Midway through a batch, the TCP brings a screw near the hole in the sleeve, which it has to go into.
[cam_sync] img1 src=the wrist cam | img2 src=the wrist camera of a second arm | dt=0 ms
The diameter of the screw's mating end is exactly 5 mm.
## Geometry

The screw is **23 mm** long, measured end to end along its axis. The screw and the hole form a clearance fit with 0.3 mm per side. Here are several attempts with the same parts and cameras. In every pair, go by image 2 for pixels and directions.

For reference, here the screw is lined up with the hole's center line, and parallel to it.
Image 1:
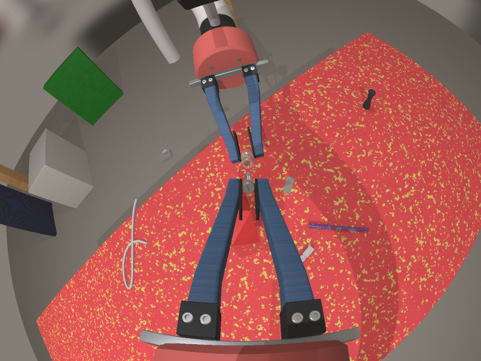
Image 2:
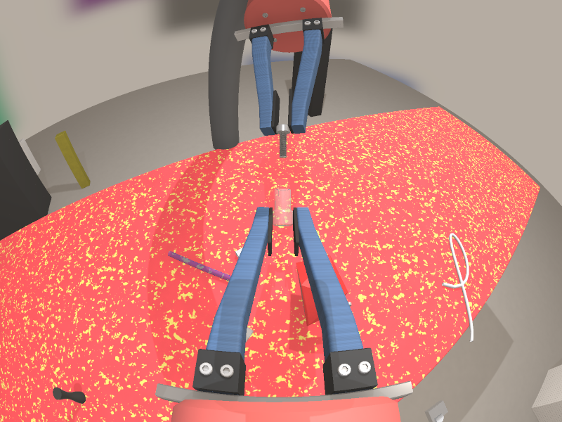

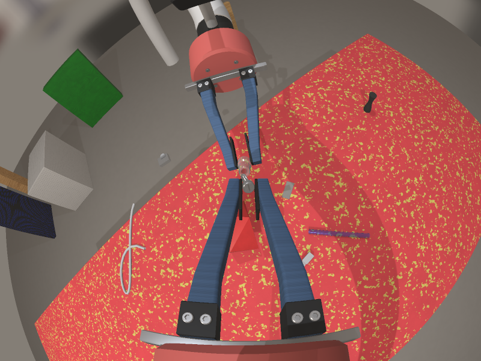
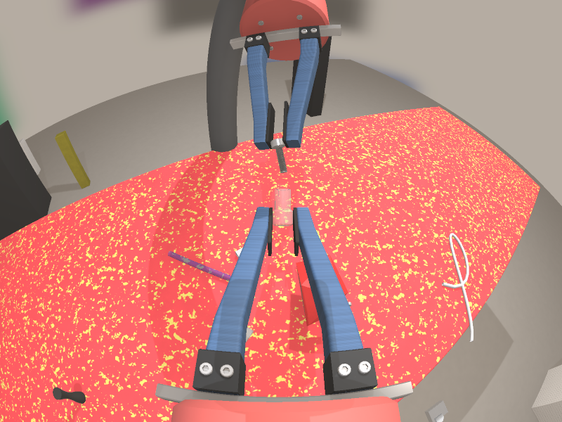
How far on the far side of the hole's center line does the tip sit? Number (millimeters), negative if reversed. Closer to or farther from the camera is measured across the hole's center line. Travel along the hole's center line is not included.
-2
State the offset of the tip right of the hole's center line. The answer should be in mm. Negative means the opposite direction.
1
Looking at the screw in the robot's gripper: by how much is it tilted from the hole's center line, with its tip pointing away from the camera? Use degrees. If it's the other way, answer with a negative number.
0
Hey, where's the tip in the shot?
[283, 172]
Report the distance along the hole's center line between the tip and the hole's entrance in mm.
11 mm

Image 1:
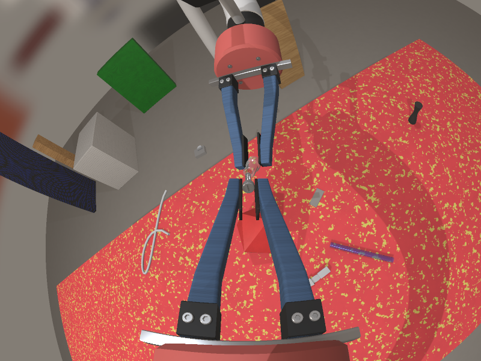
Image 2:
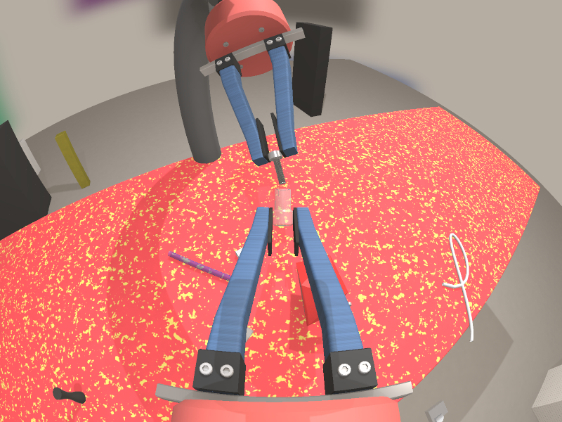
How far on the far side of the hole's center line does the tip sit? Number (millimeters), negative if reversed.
0
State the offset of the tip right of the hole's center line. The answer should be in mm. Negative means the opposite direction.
0
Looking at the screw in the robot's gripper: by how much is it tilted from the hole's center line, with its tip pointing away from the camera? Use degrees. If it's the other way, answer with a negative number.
-4
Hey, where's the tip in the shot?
[282, 183]
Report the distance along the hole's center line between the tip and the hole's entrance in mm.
4 mm

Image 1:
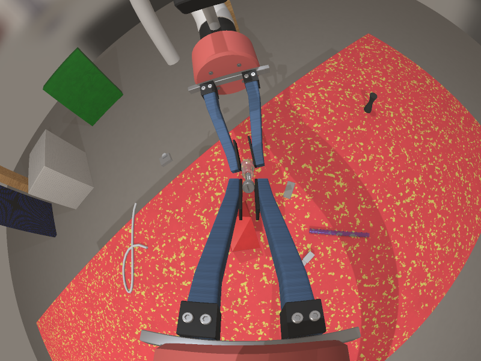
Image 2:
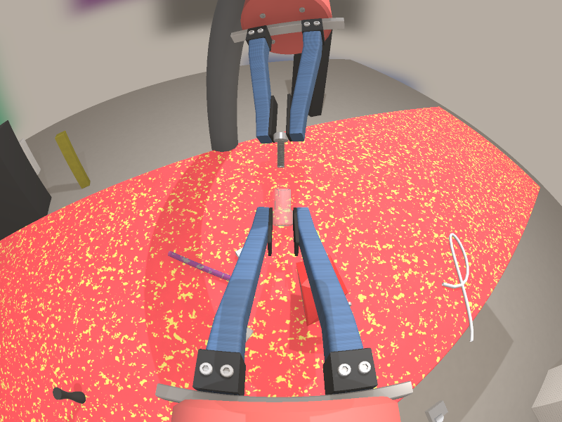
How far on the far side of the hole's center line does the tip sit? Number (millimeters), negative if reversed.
-7
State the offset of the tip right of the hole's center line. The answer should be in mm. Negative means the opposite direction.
-1
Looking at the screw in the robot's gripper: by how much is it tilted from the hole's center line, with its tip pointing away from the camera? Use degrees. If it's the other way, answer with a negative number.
0
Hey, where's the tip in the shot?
[280, 167]
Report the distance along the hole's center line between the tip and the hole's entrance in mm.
14 mm

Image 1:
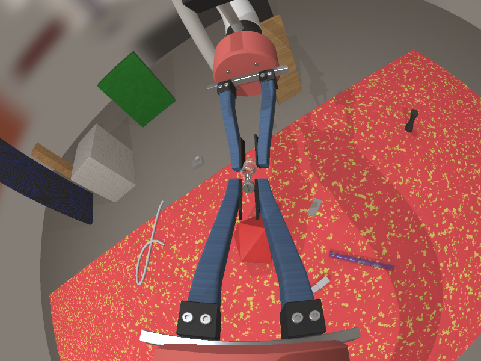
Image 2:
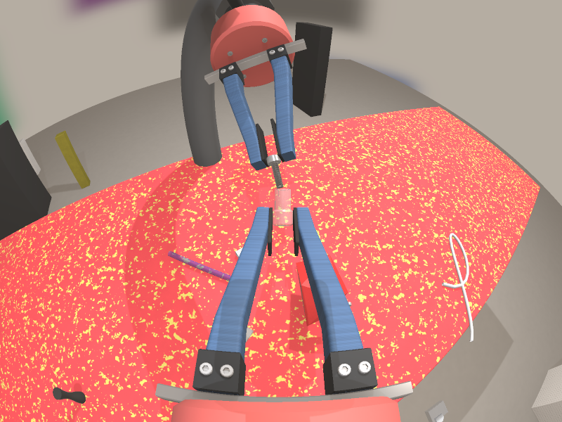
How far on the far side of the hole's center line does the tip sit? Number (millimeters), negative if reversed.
1
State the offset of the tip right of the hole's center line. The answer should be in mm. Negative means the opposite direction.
-2
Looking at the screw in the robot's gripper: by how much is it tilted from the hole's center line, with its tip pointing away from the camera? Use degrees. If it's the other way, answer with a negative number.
-8
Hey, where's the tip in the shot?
[280, 187]
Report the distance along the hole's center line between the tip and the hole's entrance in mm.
1 mm
